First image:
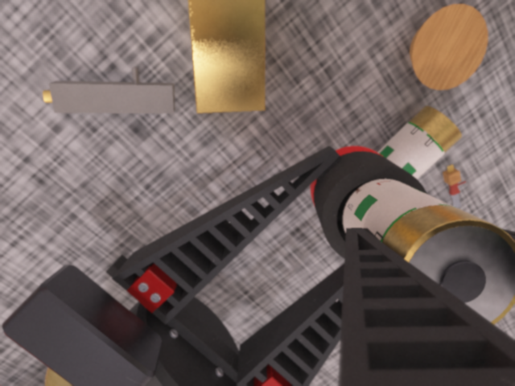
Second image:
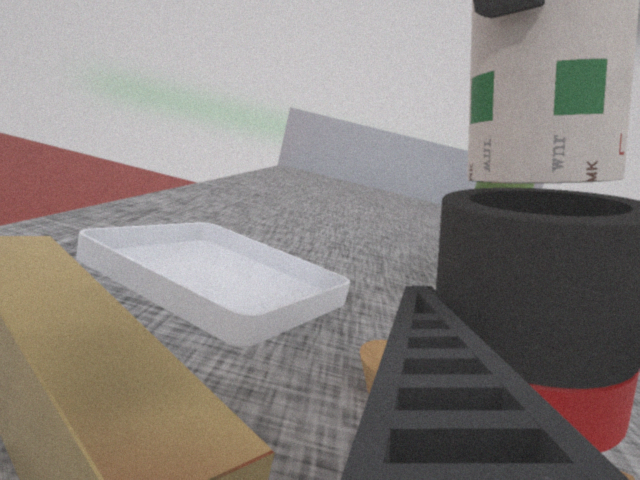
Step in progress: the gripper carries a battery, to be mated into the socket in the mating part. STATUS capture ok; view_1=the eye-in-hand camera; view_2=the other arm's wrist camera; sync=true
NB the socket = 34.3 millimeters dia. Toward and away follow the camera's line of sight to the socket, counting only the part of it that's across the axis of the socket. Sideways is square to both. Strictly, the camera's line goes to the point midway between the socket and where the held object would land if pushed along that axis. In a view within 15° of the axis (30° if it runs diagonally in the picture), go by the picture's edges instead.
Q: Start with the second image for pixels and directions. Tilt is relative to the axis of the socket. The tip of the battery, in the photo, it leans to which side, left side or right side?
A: right
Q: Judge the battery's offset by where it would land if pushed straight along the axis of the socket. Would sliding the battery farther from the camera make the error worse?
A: Yes
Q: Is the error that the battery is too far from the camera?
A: Yes
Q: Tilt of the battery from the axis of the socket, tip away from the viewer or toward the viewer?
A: toward
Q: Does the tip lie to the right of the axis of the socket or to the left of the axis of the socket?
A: left
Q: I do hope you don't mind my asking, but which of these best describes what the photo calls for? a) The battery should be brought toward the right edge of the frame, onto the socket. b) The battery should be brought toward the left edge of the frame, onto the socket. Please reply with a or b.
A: a
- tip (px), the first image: (381,217)
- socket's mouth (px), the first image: (376,218)
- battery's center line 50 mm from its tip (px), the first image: (440,264)
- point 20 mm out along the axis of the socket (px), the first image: (390,236)
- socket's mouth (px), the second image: (545,201)
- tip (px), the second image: (540,180)
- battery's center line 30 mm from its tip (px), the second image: (547,46)
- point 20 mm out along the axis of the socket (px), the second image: (556,113)
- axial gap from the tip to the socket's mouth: 4.8 mm
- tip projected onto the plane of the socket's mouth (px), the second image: (538,200)
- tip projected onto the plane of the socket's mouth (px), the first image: (378,213)
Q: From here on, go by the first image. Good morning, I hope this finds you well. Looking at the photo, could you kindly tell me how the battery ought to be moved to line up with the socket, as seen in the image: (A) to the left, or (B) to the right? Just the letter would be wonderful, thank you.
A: A
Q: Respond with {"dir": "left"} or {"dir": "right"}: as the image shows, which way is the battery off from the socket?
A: {"dir": "right"}
